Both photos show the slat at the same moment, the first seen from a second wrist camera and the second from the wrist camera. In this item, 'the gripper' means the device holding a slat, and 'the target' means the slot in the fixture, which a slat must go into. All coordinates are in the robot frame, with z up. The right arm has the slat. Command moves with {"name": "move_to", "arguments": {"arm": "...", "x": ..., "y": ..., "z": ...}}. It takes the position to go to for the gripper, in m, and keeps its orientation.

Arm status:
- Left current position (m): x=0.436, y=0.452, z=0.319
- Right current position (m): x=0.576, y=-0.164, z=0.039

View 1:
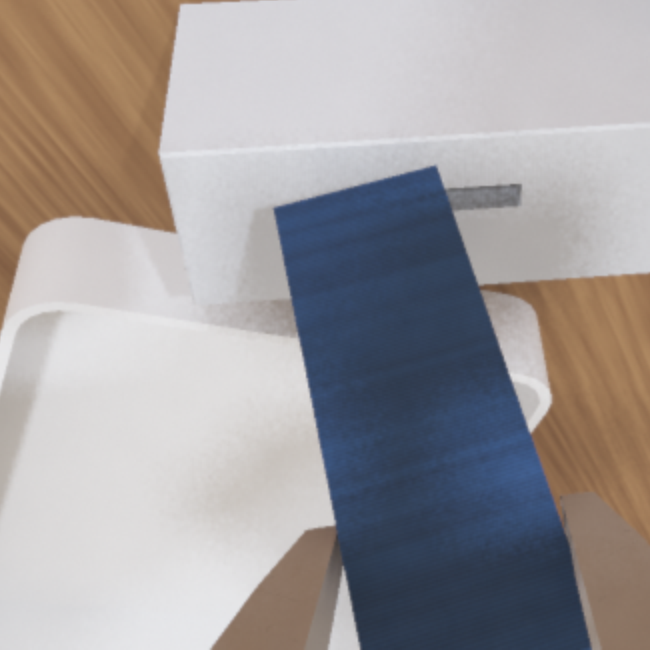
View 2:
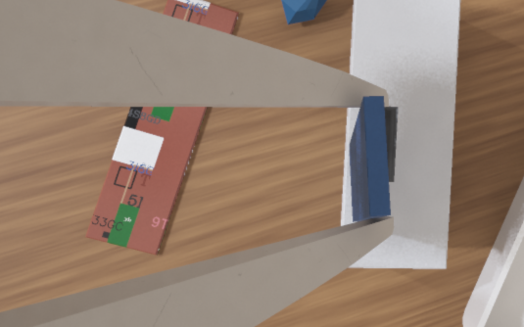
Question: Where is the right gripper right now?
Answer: x=0.576, y=-0.164, z=0.039
